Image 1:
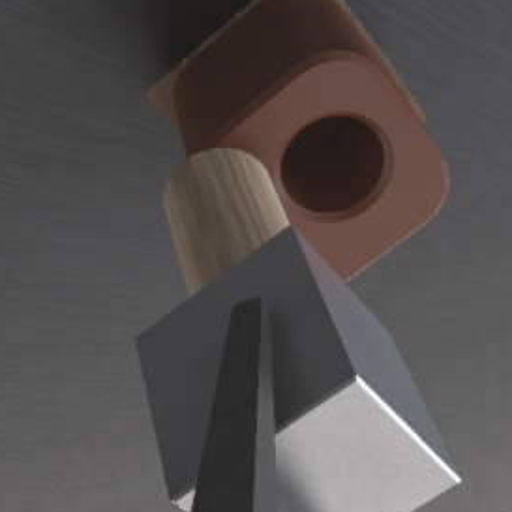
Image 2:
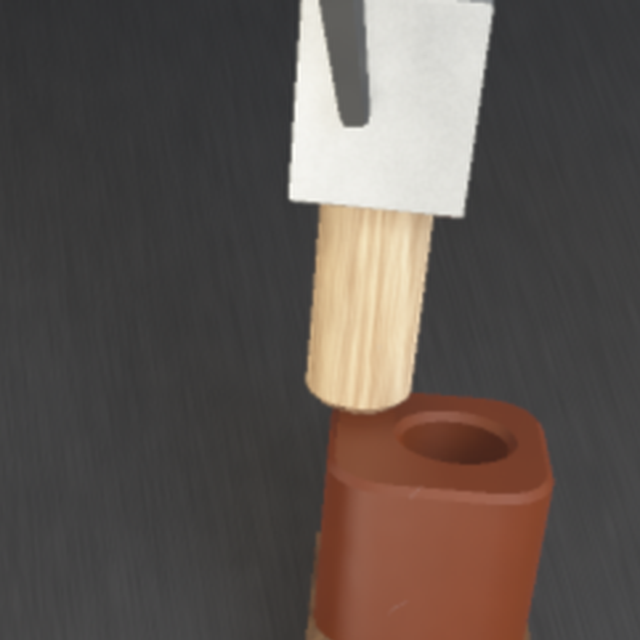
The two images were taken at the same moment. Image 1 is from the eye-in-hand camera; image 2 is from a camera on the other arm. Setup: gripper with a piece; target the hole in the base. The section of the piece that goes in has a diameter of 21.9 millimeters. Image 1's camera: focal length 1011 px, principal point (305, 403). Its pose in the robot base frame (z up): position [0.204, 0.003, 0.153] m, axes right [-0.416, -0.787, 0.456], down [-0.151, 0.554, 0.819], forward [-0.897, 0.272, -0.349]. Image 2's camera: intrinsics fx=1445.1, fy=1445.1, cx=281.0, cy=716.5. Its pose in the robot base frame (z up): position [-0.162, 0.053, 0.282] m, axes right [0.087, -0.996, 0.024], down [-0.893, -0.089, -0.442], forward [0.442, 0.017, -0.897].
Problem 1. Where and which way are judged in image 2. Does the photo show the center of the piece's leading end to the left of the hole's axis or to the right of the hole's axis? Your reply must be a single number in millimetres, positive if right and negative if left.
-21.3

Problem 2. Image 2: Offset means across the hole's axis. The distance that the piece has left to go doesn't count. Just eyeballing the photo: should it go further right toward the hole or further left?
It should go further right.

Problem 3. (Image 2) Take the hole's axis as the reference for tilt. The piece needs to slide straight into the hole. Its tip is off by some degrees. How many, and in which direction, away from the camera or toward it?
4 degrees, away from the camera.

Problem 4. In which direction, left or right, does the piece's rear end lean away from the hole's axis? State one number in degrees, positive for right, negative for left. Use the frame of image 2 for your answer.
1

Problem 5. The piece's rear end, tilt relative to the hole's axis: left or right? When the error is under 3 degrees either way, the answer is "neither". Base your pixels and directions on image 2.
neither

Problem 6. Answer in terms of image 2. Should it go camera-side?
Yes.
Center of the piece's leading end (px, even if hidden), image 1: (216, 191)
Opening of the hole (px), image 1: (334, 169)
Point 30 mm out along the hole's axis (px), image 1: (371, 248)
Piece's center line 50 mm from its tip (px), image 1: (273, 353)
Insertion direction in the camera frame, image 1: [-0.21, -0.65, 0.73]
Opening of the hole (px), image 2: (455, 436)
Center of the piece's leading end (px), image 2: (357, 392)
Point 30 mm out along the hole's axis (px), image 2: (476, 292)
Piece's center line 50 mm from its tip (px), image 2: (382, 152)
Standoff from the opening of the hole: 1.9 mm
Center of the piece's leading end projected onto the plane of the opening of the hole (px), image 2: (356, 400)
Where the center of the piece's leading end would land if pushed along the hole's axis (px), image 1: (214, 186)

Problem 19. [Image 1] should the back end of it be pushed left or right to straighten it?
left
